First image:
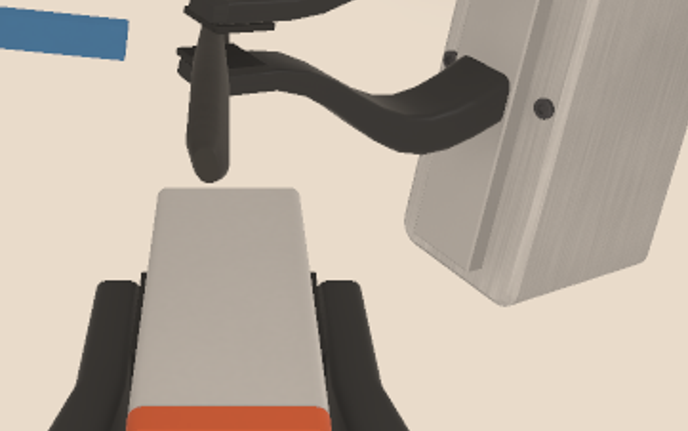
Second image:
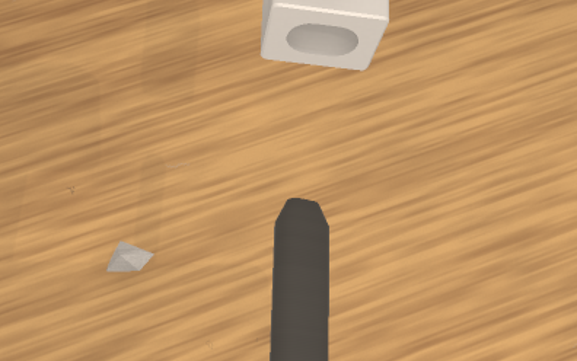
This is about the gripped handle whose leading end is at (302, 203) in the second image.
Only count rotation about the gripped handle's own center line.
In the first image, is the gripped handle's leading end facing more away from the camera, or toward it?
Toward

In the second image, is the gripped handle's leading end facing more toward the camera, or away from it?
Away

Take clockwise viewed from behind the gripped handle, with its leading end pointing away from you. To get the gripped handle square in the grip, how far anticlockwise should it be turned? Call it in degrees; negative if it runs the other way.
24.7

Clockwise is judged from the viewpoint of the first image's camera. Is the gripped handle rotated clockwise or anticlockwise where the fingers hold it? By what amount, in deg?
Anticlockwise, 24.7°

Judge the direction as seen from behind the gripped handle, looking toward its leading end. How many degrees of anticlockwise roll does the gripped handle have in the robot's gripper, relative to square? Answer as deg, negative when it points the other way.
-24.7
